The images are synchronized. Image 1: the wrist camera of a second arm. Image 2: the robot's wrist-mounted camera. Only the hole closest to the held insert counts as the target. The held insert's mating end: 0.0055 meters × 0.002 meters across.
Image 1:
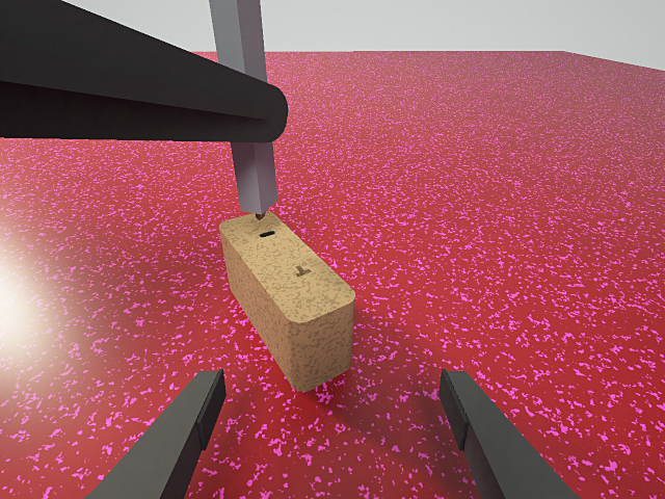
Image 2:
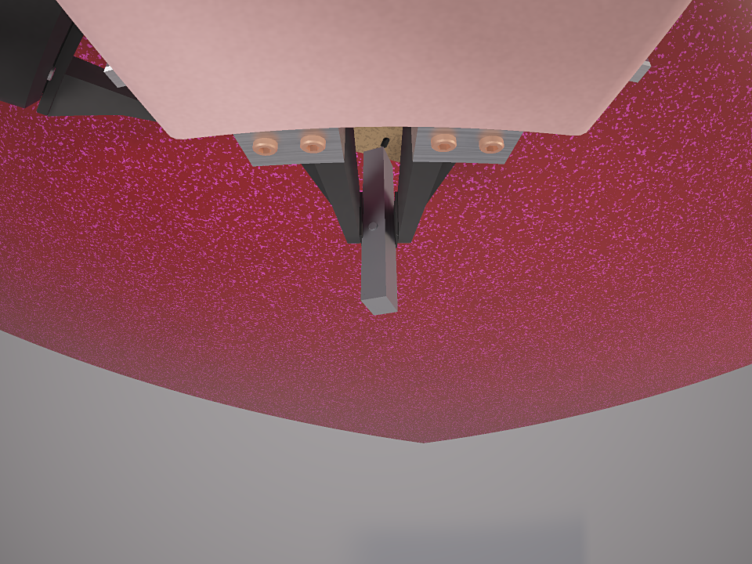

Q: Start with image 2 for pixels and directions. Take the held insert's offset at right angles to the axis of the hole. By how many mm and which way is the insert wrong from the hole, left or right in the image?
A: 2.8 mm left
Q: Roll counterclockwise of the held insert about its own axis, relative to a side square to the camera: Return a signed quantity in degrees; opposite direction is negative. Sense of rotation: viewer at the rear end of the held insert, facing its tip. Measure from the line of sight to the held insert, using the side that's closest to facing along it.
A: 19
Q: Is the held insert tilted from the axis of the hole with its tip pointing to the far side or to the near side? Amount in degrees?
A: Near side, 1°
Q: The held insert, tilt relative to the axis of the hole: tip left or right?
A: Left
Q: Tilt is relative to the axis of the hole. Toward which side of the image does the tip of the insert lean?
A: Left
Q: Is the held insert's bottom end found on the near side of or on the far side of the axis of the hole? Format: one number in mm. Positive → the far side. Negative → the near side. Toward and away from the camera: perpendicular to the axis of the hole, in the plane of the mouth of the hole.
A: -4.4
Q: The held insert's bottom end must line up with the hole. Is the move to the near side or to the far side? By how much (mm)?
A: Far side, 4.4 mm
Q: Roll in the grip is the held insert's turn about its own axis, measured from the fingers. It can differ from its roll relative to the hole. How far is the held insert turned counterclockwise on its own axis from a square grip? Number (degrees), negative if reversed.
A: 19
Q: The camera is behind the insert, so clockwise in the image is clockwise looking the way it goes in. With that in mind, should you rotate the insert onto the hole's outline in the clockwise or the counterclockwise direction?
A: Rotate it in the clockwise direction.
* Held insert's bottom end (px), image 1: [261, 217]
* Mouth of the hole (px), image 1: [267, 234]
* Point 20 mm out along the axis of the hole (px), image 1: [262, 187]
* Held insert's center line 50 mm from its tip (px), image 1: [243, 67]
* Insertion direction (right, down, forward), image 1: [-0.01, 0.83, 0.56]
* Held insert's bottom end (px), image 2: [378, 150]
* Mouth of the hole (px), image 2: [385, 142]
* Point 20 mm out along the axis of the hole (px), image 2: [384, 174]
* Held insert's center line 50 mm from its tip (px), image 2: [379, 250]
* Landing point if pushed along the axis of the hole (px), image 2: [378, 135]
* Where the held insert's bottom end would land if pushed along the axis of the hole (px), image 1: [263, 241]
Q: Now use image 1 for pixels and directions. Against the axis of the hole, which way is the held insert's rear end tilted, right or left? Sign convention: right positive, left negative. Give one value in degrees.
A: -1
